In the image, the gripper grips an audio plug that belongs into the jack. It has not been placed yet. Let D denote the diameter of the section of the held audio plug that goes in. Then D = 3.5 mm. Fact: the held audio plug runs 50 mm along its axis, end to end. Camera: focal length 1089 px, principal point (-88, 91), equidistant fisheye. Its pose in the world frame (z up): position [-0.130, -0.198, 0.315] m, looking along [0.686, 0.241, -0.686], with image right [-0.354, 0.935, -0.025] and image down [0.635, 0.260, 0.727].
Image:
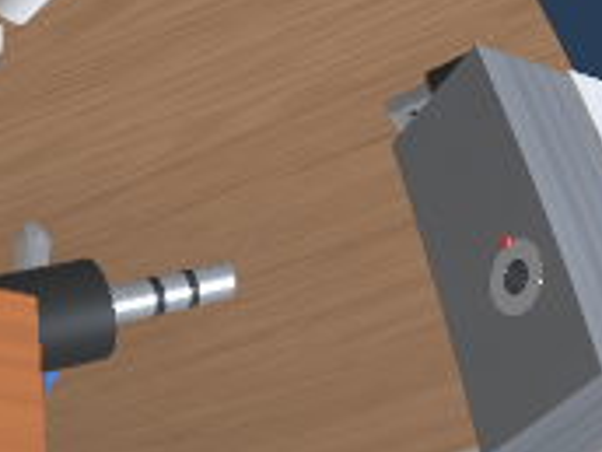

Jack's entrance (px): (516, 277)
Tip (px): (229, 278)
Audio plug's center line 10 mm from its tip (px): (135, 300)
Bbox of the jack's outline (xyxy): [504, 259, 528, 295]
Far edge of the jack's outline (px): (504, 275)
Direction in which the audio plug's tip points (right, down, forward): [0.96, -0.13, 0.23]
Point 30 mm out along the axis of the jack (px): (310, 238)
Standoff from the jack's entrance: 40.7 mm
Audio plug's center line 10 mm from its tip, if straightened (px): (135, 262)
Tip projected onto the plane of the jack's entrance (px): (530, 326)

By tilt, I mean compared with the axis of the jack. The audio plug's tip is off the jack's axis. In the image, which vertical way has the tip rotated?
Up

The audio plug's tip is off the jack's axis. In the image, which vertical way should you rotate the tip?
Down

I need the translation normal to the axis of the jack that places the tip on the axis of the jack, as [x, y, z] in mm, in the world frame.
[-0.3, 0.0, -6.5]

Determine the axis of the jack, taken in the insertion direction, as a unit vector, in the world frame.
[-0.08, 1.00, 0.00]

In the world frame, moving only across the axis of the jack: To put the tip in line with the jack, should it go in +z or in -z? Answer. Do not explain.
-z

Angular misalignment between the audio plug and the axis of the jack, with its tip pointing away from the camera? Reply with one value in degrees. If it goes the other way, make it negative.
1

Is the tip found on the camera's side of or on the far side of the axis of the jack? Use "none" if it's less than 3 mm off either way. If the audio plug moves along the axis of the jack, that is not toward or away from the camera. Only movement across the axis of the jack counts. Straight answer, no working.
Camera's side
